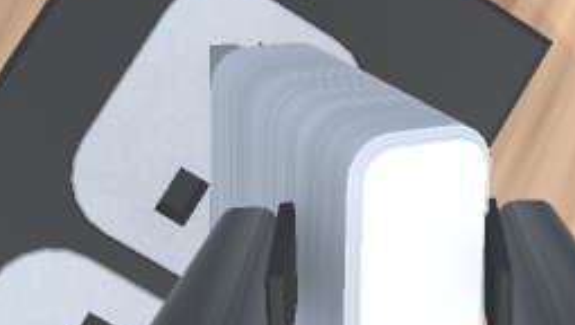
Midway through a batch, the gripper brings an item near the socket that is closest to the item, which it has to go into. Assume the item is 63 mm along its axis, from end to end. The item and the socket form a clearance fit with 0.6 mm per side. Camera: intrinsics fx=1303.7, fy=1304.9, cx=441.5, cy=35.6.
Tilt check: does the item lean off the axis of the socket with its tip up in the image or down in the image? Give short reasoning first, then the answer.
Tip at (221, 137)
50 mm back along its center line: (369, 256)
If it were straight, that would be at (246, 168)
The difference has a component of 94.4 px down in the image
At about 8.96 px/mm, that's 94.4 / 8.96 = 10.5 mm
Its tail end leans asin(10.5 / 50) = 12° that way, so its tip points up in the image
Final answer: Up
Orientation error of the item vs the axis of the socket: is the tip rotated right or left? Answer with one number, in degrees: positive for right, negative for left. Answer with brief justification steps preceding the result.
Tip at (221, 137)
50 mm back along its center line: (369, 256)
If it were straight, that would be at (246, 168)
The difference has a component of 126.0 px right
At about 8.92 px/mm, that's 126.0 / 8.92 = 14.1 mm
Its tail end leans asin(14.1 / 50) = 16° that way, so its tip points left
Final answer: -16
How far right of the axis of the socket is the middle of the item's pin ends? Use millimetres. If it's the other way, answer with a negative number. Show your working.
Tip at (221, 137), socket at (221, 134)
Gap along the axis ≈ 5.1 mm
Pushed straight in, it lands at (219, 135)
Its miss has a component of 2.2 px left
Scale that way ≈ 6.72 px/mm
Offset = 2.2 / 6.72 = 0.3 mm
Final answer: -0.3
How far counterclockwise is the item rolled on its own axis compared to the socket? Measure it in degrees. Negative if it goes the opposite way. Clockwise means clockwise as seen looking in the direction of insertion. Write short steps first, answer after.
Across its tip, its midline runs from (221, 228) to (221, 43)
Matched to the socket, that would run from (168, 220) to (273, 56)
So it's rolled about 35° counterclockwise
Final answer: 35
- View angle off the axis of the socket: 5°
